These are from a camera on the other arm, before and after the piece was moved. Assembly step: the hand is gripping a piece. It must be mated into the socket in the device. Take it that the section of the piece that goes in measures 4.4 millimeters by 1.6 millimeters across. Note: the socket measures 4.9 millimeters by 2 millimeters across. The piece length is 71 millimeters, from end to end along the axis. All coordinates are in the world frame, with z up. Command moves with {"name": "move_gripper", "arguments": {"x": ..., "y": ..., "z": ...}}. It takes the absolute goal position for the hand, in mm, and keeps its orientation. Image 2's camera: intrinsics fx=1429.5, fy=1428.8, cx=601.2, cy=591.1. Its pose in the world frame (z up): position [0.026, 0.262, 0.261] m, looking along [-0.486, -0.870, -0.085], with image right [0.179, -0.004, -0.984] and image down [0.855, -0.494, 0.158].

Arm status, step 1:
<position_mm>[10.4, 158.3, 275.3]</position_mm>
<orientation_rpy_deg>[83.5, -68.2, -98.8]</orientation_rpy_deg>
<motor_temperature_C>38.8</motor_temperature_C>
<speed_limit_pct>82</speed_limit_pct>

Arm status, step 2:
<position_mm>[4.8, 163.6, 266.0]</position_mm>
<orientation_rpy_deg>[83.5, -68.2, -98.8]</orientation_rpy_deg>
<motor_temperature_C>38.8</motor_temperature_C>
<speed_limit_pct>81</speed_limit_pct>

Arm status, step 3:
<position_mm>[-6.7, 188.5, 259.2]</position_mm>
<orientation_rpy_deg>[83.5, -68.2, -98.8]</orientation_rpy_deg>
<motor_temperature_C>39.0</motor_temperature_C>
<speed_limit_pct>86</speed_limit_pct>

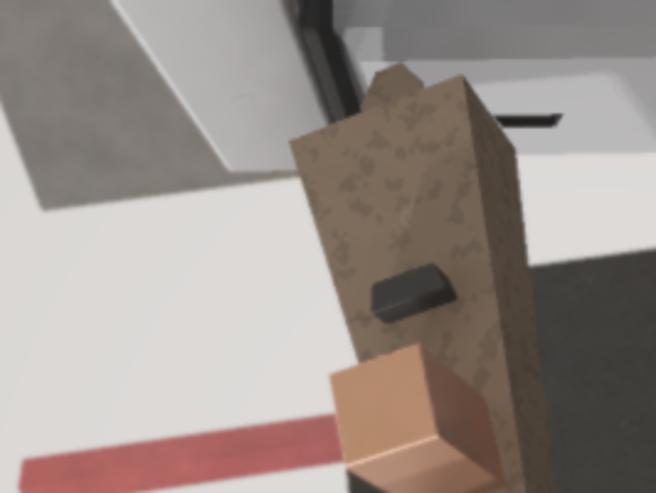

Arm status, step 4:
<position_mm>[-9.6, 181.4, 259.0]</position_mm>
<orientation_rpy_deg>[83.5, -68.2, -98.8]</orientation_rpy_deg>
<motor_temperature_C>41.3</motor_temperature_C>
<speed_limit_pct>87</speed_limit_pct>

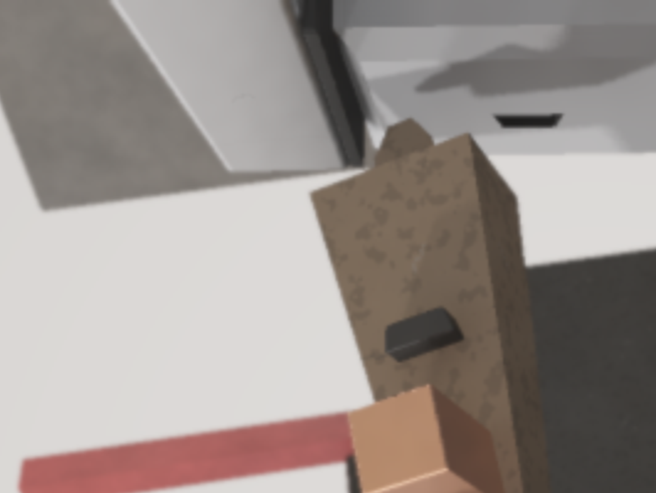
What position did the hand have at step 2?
[4.8, 163.6, 266.0]
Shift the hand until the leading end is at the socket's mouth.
{"name": "move_gripper", "arguments": {"x": -11.3, "y": 178.6, "z": 250.1}}
